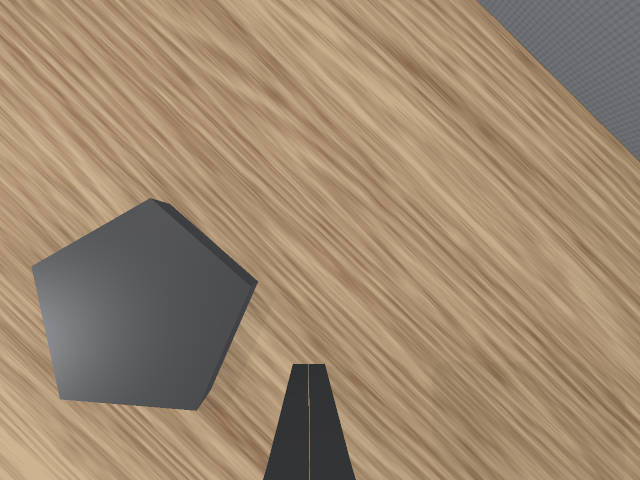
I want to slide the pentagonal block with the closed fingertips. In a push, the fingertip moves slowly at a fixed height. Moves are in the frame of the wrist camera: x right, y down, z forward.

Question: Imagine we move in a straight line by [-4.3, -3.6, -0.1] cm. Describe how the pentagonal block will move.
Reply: It slides, and turns counterclockwise by about 25° (seen from above).
